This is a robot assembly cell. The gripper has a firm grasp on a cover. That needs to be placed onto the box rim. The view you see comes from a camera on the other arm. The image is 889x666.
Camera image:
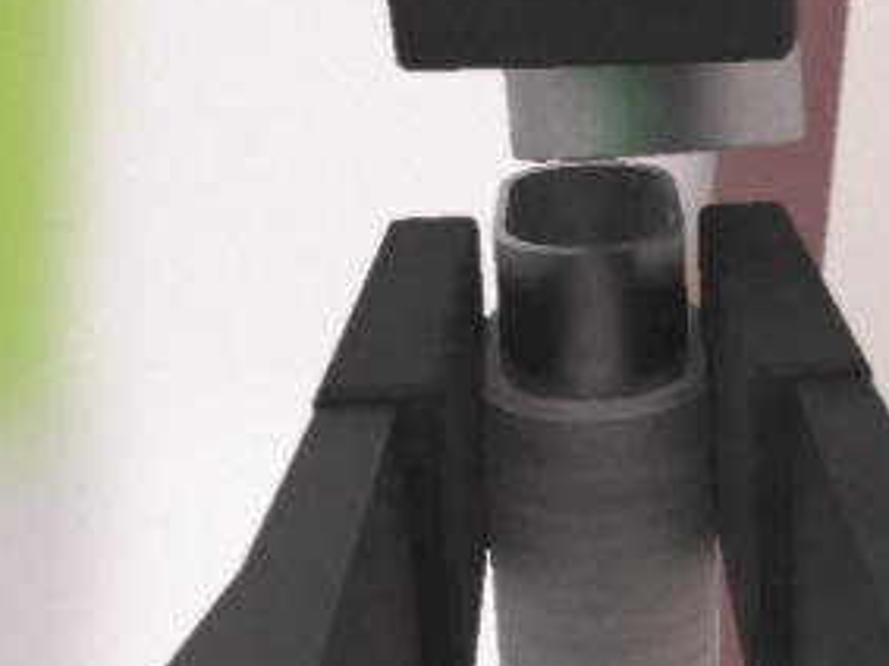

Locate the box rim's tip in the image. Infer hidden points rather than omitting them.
(588, 201)
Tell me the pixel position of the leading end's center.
(656, 143)
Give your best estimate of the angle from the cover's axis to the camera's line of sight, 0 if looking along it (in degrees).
87
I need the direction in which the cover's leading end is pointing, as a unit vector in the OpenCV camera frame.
[0.08, 0.99, 0.12]
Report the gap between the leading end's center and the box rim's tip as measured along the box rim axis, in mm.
4.2
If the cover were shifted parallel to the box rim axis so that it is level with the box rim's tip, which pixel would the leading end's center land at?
(657, 198)
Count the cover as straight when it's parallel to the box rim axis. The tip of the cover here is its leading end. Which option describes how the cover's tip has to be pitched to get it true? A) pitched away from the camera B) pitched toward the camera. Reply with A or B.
A
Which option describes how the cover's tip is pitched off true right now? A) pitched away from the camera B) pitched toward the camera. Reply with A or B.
B
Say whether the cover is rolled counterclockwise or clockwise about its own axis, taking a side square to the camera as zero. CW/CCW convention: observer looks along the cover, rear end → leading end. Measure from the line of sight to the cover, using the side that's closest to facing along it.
Counterclockwise
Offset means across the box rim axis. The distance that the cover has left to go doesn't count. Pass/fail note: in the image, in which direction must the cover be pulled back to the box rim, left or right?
Left
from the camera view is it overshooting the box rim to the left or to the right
to the right
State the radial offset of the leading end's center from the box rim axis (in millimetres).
5.2
